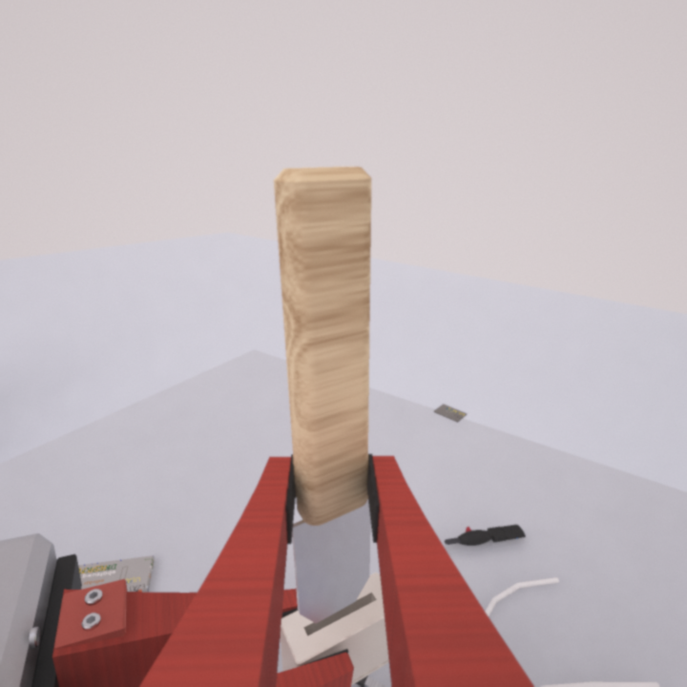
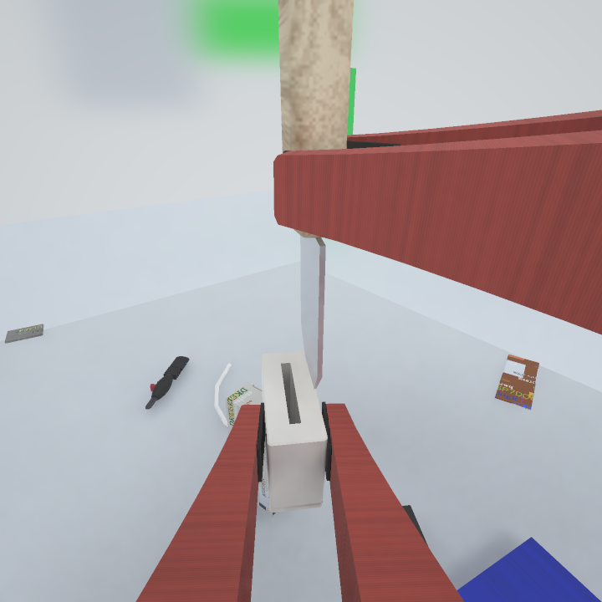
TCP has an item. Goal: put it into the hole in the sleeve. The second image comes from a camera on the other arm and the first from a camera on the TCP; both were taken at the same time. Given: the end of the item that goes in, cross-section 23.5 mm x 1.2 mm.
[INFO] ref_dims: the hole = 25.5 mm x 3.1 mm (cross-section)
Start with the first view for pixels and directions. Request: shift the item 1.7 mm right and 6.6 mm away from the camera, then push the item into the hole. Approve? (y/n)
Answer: Yes. It's already straight, so go ahead.
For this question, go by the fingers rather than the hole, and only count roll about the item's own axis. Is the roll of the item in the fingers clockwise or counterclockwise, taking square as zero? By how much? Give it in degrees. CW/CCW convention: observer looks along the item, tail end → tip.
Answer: counterclockwise, 28.1°
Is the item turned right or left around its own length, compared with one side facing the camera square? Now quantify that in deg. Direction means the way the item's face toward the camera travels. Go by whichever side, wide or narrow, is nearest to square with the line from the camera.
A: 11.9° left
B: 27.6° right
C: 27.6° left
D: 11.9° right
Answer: B
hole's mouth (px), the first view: [341, 613]
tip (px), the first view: [335, 611]
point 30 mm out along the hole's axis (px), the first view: [342, 547]
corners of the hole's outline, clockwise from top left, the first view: [303, 627], [371, 592], [376, 599], [307, 636]
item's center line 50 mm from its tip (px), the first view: [332, 480]
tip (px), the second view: [310, 371]
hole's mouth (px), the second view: [289, 390]
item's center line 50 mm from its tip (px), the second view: [311, 181]
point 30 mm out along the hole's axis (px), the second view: [290, 300]
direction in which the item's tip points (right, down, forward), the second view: [0.01, 0.86, 0.50]
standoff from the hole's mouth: 10.5 mm
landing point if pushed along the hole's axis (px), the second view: [309, 400]
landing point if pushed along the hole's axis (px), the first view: [335, 633]
